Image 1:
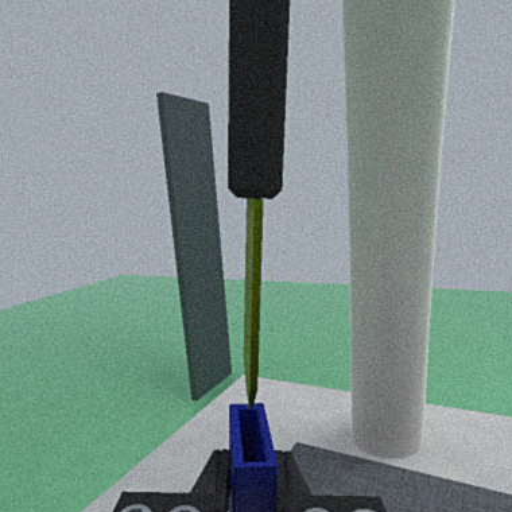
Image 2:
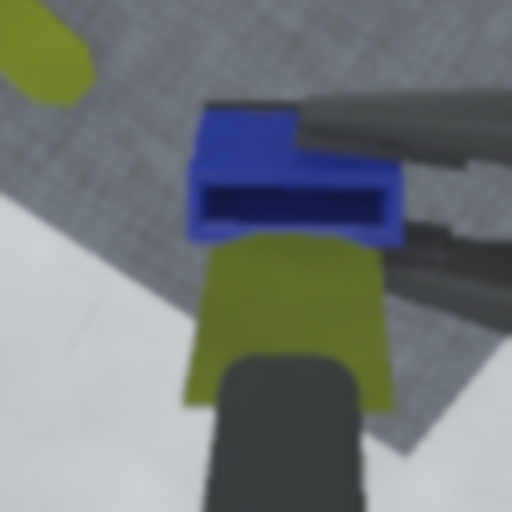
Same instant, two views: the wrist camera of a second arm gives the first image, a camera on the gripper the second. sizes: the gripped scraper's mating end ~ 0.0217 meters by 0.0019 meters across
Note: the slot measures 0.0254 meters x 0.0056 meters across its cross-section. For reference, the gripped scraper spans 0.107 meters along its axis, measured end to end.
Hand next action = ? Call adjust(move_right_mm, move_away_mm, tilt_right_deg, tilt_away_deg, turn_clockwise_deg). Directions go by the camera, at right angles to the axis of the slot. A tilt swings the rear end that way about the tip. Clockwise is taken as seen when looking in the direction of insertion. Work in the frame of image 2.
adjust(0.0, -0.6, 1, 0, 0)

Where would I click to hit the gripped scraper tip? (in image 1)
(249, 399)

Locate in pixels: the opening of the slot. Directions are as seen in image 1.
(250, 431)

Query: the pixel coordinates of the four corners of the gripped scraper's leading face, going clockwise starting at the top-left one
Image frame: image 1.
(245, 390), (249, 390), (252, 409), (249, 409)

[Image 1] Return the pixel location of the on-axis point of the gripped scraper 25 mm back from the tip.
(251, 307)

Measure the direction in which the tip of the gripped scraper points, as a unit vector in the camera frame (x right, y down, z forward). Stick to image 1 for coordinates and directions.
[-0.03, 0.96, 0.27]

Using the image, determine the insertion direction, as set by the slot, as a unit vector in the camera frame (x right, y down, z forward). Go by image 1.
[-0.03, 0.96, 0.28]

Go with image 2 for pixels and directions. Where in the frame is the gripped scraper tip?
(295, 235)

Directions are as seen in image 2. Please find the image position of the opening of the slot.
(295, 208)

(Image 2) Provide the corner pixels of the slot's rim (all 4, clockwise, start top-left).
(204, 186), (387, 190), (385, 229), (204, 225)

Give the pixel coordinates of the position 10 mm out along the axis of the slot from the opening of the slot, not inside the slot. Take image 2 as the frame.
(295, 231)

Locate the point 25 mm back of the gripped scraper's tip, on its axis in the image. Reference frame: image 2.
(292, 305)

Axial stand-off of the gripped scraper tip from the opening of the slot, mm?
10 mm

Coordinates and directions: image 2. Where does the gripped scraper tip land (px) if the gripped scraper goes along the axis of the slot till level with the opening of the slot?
(295, 212)

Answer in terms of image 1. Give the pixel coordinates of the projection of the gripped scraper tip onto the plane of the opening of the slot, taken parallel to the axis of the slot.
(248, 431)
